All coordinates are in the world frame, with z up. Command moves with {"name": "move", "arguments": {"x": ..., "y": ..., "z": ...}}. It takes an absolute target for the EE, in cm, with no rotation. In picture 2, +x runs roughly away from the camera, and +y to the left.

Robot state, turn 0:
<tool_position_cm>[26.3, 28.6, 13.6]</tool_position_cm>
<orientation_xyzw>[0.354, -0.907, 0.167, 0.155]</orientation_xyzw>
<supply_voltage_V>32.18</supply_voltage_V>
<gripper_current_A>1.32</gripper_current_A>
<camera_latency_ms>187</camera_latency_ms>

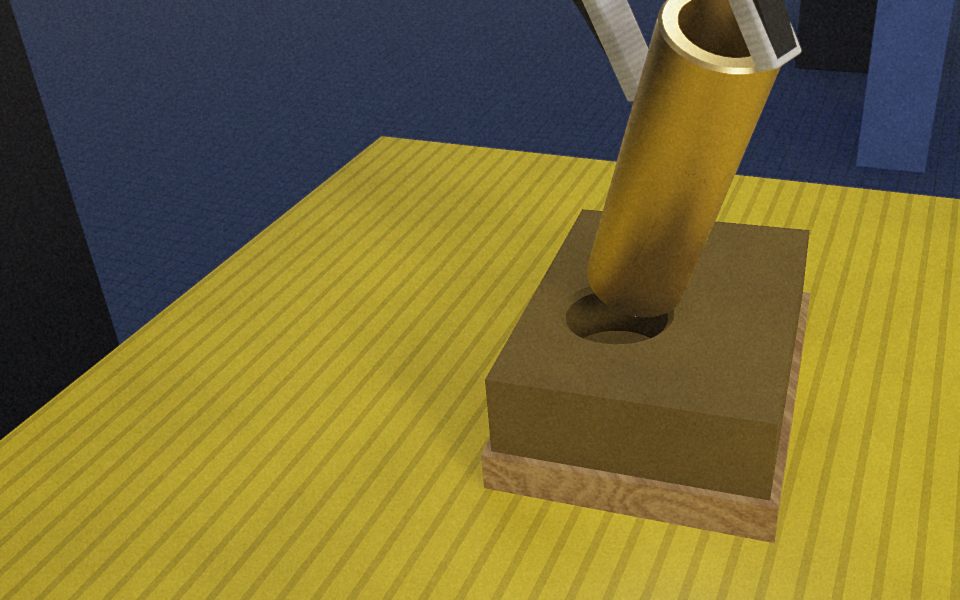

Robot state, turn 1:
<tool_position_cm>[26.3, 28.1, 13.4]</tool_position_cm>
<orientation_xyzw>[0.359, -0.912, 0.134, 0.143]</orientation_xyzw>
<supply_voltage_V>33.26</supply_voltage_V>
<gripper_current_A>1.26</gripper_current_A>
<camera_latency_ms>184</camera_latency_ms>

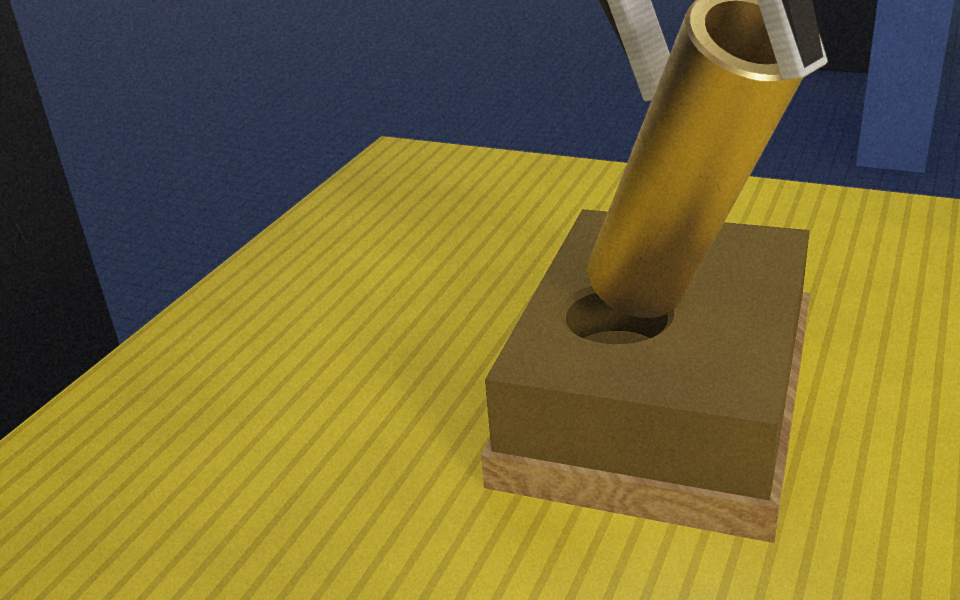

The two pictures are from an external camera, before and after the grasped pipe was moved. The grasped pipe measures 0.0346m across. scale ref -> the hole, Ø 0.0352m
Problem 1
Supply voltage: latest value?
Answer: 33.26 V
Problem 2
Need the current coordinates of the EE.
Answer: [26.3, 28.1, 13.4]
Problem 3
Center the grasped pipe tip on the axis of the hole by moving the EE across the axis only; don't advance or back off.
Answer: {"name": "move", "arguments": {"x": 25.7, "y": 28.8, "z": 13.4}}
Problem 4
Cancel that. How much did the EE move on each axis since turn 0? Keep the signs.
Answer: [0.0, -0.5, -0.2]
